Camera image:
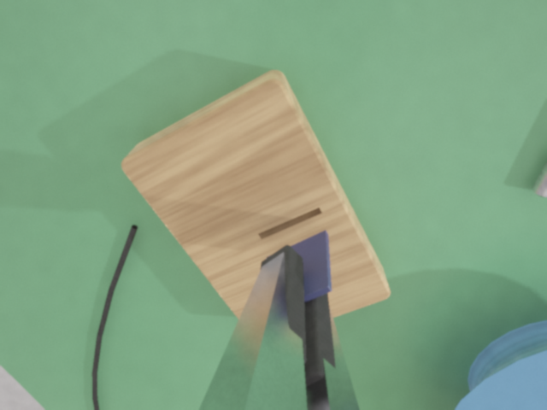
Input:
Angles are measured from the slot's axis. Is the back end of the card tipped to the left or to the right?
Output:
left

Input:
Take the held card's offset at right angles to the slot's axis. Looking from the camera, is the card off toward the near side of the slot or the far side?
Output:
Far side

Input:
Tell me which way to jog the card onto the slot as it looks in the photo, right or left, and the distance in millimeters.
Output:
Left, 2.6 millimeters

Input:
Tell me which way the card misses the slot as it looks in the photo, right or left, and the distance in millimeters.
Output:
Right, 2.6 millimeters

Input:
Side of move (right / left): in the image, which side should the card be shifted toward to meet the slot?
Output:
Left

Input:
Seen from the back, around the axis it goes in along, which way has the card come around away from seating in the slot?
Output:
Counterclockwise

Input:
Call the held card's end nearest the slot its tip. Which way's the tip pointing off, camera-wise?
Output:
Away from the camera.

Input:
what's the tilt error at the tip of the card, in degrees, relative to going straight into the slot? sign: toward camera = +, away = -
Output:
-4°

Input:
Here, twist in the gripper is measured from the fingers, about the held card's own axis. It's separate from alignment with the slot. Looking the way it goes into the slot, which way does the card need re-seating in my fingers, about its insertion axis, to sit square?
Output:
Counterclockwise

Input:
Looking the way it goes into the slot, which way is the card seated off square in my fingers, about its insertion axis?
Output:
Clockwise
